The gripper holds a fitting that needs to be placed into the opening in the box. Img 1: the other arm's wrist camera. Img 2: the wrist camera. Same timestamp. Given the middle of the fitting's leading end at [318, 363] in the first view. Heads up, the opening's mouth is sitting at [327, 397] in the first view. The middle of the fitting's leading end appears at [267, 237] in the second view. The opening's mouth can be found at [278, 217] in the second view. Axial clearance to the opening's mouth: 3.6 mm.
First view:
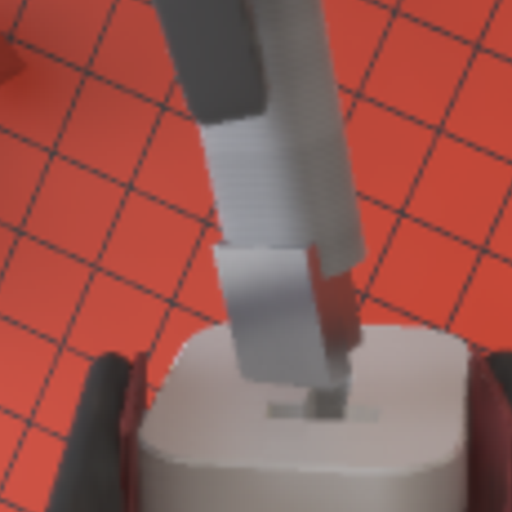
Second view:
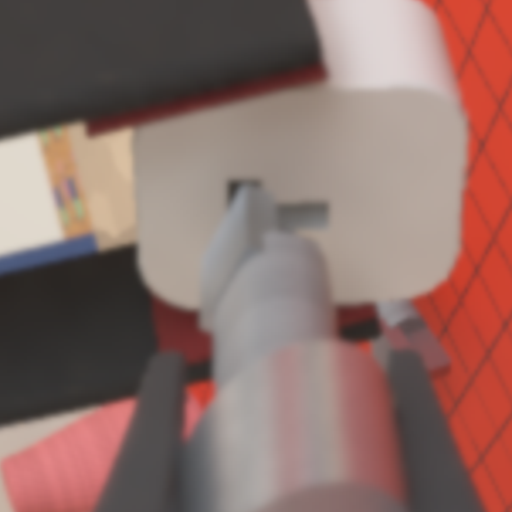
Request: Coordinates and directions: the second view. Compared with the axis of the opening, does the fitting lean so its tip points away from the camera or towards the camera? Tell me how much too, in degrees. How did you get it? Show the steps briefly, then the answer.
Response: If it were straight, the fitting would be seen about 40° from end-on
It's seen about 30° from end-on
Its rear end leans 40 - 30 = 10° towards the camera, so its tip points away from the camera
Final answer: Away, 10°
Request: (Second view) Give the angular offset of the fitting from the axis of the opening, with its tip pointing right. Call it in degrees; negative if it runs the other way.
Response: 0
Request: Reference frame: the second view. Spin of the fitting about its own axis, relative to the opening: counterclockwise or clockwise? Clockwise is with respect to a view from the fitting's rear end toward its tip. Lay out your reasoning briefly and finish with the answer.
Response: Across its tip, its midline runs from [224, 219] to [310, 254]
Matched to the opening, that would run from [220, 239] to [315, 235]
So it's rolled about 27° clockwise
Final answer: Clockwise
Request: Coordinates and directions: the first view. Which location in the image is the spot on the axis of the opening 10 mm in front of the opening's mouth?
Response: [327, 286]
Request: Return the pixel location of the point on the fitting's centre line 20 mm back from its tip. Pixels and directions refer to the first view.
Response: [272, 131]
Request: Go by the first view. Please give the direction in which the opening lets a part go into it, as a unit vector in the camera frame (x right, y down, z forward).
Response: [0.02, 0.91, 0.42]
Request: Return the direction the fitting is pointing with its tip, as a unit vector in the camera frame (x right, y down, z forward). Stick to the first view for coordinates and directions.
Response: [0.19, 0.89, 0.41]
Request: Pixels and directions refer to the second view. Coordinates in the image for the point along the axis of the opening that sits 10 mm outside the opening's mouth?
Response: [285, 287]
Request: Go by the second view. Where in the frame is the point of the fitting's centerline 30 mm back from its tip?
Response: [281, 430]
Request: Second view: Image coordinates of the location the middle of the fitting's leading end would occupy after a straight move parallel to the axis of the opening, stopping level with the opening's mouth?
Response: [265, 213]
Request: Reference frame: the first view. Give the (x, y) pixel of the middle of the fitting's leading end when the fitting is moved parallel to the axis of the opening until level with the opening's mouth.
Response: [318, 402]
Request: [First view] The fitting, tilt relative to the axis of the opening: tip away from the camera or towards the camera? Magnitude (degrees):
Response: 0°
